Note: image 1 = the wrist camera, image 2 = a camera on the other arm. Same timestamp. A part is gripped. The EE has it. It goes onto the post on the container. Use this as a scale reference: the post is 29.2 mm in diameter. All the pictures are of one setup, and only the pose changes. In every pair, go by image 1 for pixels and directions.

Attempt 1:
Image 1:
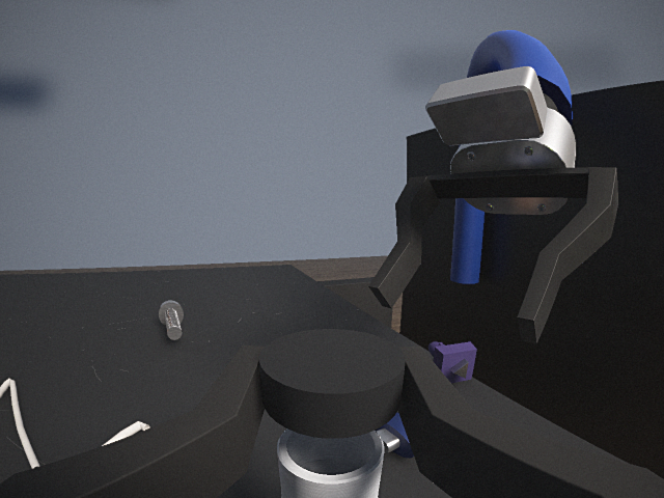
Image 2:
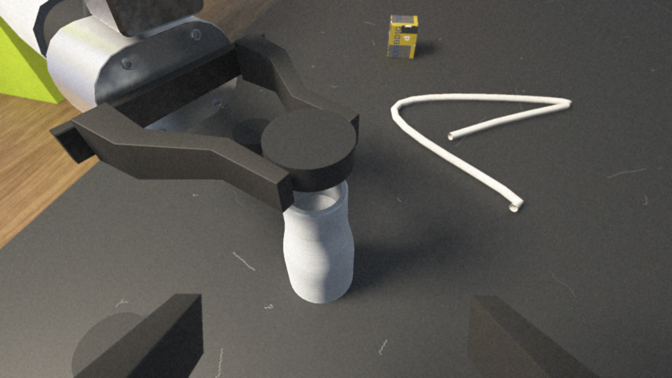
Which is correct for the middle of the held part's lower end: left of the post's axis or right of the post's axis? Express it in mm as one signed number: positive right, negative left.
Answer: 0

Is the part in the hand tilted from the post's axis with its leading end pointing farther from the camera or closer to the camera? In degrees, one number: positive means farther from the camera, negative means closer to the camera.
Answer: 0.0

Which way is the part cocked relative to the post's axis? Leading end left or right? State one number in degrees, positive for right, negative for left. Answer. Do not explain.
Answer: 0.0

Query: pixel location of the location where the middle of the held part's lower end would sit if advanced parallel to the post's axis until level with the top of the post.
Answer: [330, 444]

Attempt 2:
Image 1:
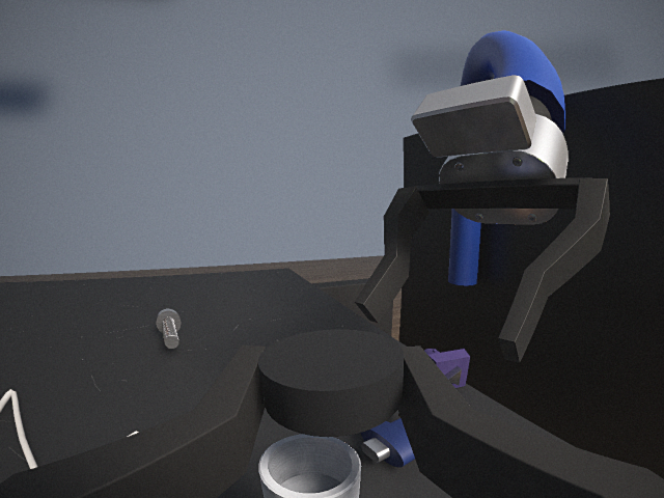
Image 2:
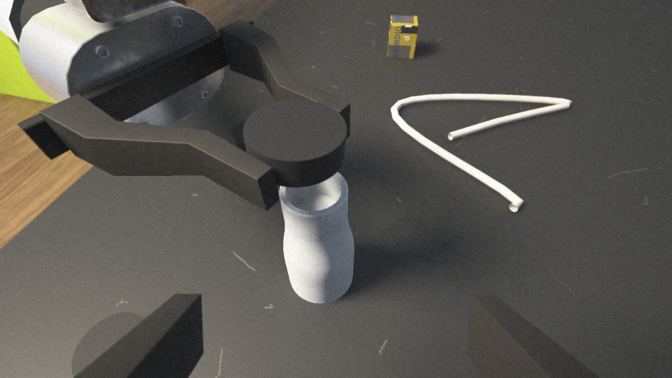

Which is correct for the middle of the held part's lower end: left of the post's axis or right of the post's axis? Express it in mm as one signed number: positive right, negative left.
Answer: 7

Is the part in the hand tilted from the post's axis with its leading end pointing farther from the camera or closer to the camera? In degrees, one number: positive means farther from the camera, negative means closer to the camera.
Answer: -1.5

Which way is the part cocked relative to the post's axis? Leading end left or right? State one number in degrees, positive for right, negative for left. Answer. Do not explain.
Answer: 2.9

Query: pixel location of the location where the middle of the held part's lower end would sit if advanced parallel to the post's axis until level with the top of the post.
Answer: [333, 463]

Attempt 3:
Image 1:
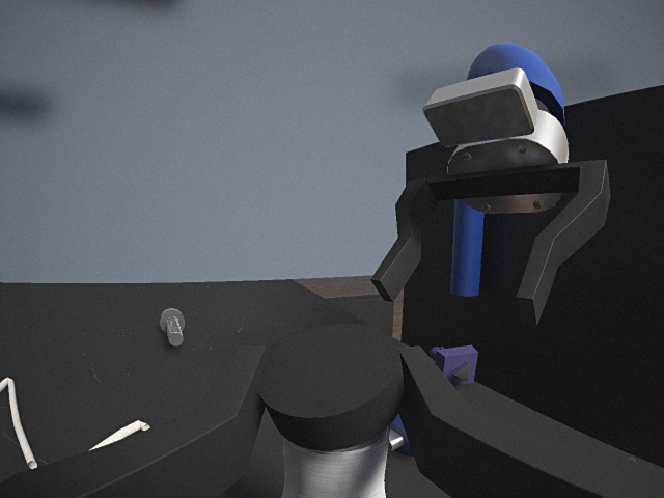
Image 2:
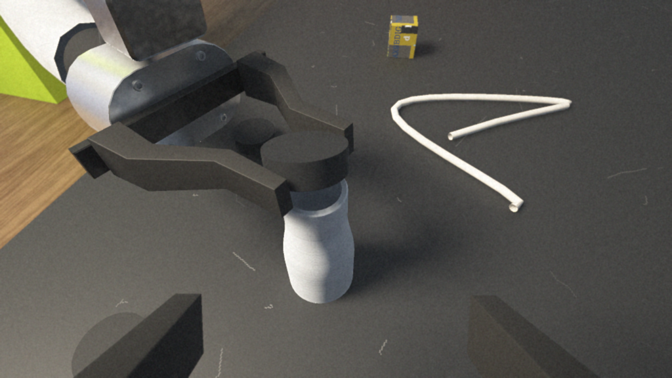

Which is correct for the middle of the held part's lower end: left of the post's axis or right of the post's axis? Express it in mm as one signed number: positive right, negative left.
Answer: 0

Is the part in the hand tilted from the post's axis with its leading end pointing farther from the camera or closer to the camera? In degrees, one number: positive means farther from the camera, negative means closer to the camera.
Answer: 14.7

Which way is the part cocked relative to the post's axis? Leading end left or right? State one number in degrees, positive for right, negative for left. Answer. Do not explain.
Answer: 13.1

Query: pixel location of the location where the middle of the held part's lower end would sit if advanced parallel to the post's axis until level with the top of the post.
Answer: [336, 425]

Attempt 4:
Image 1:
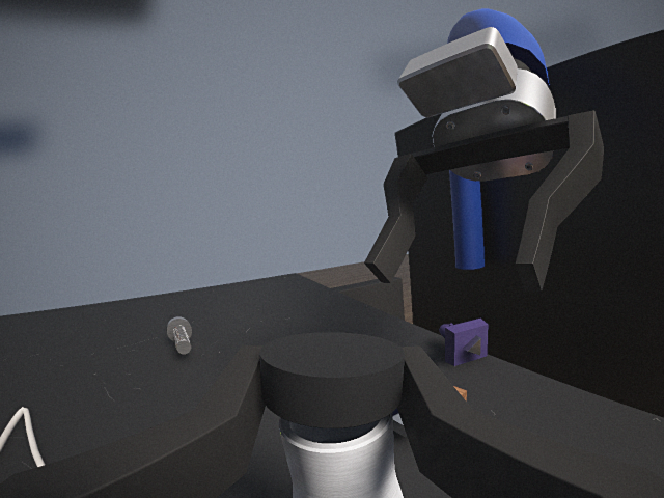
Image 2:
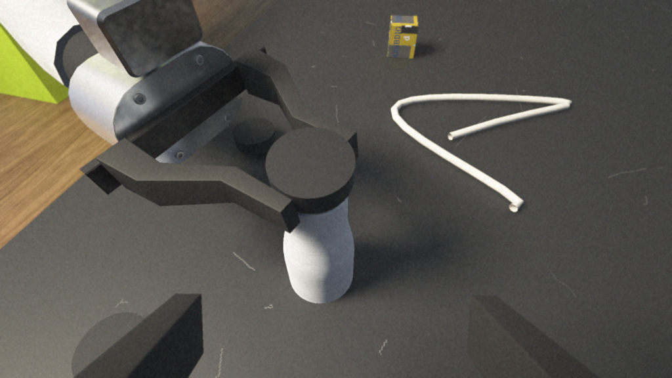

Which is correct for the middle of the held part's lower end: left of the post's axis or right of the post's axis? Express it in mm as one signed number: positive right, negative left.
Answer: 0

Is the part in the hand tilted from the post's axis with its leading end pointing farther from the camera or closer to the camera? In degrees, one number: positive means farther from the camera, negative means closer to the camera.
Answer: -5.3

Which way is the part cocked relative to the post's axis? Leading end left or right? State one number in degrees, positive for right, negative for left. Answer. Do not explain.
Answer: -7.2

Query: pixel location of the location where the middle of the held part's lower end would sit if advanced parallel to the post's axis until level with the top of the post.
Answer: [334, 414]
